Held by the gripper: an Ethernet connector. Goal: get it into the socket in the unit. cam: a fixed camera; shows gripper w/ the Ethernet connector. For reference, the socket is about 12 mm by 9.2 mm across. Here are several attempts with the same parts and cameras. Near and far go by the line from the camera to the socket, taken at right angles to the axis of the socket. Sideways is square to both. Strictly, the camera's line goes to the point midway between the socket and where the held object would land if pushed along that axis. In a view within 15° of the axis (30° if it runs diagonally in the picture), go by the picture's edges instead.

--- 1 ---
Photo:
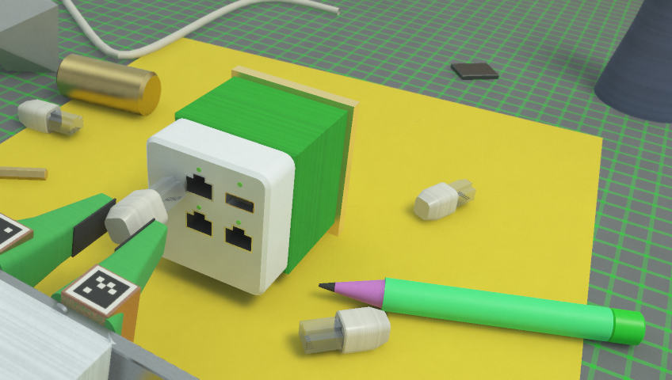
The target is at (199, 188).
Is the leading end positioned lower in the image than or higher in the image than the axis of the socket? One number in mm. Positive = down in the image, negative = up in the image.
-5.9
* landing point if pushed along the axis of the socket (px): (175, 187)
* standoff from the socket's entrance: 1.5 mm

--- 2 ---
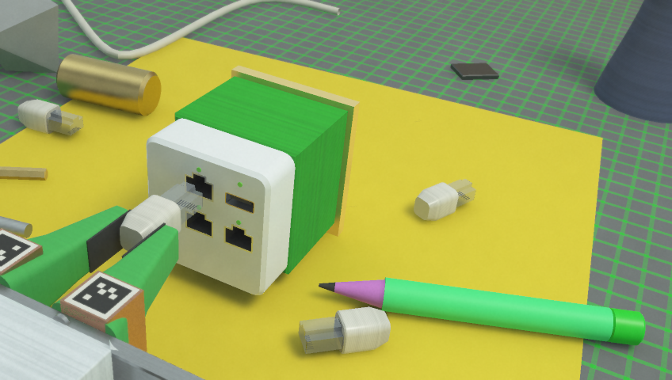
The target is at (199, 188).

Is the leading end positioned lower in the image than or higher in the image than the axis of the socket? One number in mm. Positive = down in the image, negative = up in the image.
0.0
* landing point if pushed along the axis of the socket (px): (199, 188)
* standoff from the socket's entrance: 6.1 mm
